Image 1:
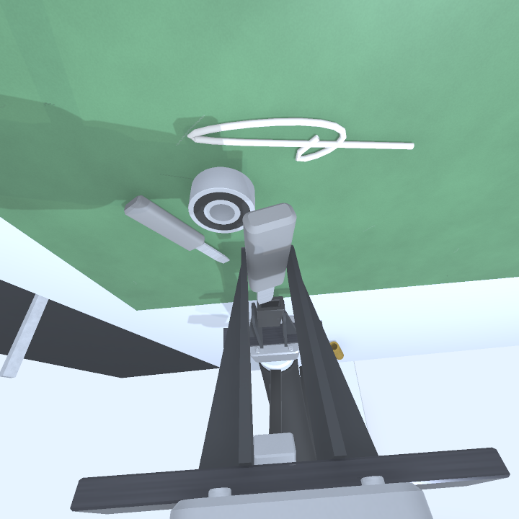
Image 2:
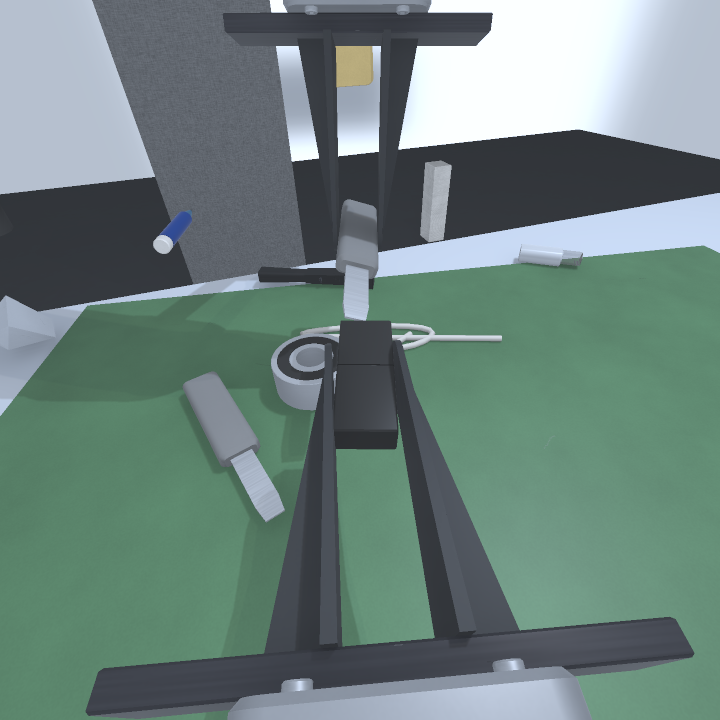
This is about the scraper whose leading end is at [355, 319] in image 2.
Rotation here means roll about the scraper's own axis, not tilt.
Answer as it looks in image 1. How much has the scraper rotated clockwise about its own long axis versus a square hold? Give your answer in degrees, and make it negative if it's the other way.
-16
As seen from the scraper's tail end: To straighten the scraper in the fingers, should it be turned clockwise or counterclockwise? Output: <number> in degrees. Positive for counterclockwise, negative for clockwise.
-16
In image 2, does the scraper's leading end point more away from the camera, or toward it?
toward
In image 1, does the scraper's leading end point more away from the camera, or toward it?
away
